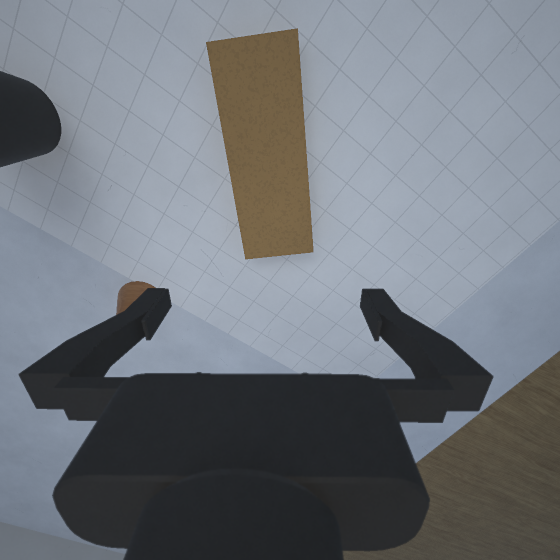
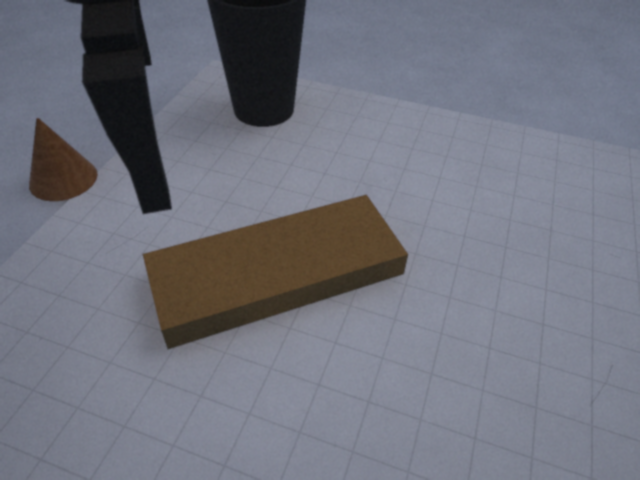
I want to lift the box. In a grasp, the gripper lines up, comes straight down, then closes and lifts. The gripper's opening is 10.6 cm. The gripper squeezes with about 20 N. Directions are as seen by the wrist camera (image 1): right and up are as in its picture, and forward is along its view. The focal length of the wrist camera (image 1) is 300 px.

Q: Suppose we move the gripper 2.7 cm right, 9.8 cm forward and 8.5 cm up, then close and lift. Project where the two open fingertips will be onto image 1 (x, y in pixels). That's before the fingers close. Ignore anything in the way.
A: [241, 195] and [361, 195]

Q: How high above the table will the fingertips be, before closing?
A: 1.2 cm

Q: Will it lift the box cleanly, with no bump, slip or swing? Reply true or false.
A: false

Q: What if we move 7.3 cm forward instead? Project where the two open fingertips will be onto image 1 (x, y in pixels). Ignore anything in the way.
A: [203, 291] and [336, 292]

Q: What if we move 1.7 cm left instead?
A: [140, 296] and [330, 297]

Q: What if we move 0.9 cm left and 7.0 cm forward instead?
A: [191, 292] and [325, 292]

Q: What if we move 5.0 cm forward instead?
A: [195, 293] and [341, 293]

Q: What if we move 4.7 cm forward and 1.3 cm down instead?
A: [194, 311] and [342, 311]

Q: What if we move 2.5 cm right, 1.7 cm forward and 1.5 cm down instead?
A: [221, 320] and [394, 320]

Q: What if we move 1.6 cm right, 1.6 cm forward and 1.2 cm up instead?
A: [205, 275] and [379, 275]

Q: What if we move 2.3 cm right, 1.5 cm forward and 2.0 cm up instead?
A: [216, 262] and [391, 262]
